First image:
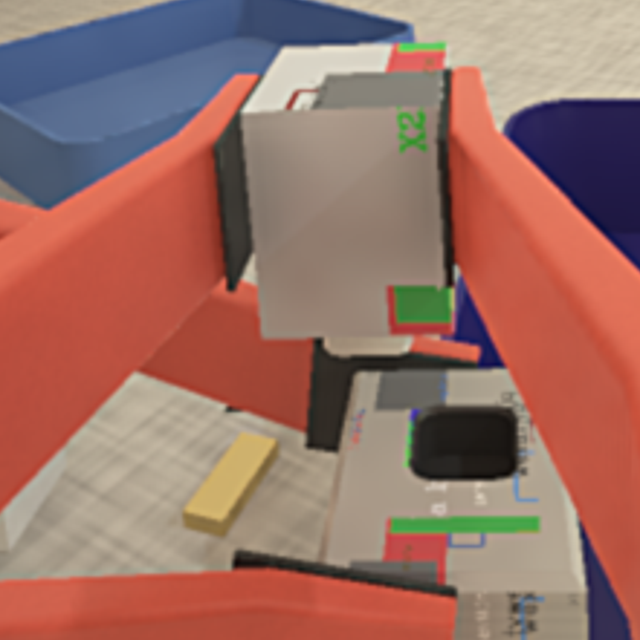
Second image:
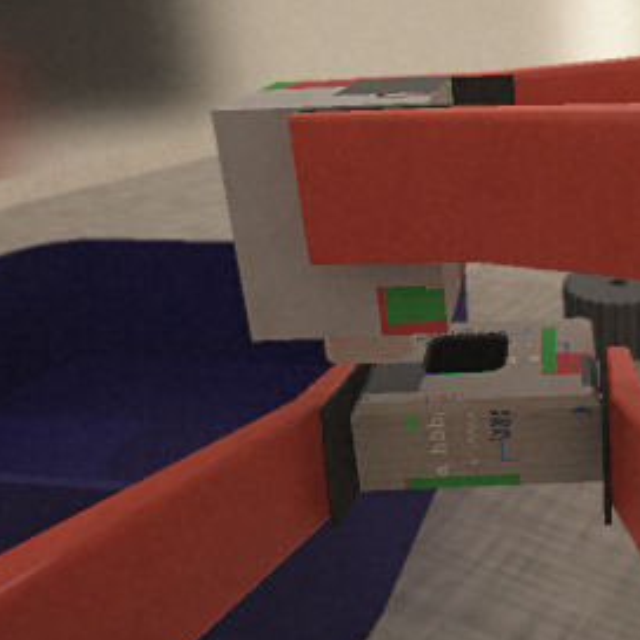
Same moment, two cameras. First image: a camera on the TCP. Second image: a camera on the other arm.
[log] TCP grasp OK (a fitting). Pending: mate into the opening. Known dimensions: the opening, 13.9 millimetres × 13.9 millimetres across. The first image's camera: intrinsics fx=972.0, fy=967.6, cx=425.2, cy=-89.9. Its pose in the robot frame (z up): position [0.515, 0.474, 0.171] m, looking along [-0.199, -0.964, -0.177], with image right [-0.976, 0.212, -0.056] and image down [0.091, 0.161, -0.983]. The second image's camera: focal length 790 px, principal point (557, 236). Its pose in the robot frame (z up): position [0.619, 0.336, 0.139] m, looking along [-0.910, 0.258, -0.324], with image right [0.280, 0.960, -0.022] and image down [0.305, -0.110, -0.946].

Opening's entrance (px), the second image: (466, 352)
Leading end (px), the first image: (371, 329)
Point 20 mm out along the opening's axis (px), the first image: (457, 311)
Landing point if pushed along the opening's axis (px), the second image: (381, 394)
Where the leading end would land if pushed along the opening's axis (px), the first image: (375, 383)
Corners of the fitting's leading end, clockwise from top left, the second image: (345, 329), (420, 326), (407, 361), (326, 365)
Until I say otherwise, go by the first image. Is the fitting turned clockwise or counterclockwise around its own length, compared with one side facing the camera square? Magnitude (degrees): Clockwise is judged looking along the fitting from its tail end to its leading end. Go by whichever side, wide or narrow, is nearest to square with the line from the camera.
Clockwise, 9°
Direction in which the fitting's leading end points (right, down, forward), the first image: [0.06, 0.99, 0.16]
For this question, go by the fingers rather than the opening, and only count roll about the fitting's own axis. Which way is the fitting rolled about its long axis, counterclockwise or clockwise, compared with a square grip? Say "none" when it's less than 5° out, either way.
none
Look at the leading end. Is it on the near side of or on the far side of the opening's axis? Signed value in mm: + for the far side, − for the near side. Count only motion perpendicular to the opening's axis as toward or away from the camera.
+14.2
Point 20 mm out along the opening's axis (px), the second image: (458, 250)
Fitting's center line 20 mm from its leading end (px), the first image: (363, 208)
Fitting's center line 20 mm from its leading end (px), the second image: (360, 228)
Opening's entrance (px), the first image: (464, 440)
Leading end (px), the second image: (375, 345)
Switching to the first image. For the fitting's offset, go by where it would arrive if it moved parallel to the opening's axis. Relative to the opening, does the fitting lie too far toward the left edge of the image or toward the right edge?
It lies too far toward the left edge.
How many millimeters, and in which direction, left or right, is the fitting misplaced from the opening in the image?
12.6 mm, left
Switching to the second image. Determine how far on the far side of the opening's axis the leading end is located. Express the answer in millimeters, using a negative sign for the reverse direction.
-11.4
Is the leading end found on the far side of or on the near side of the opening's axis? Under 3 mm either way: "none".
Near side
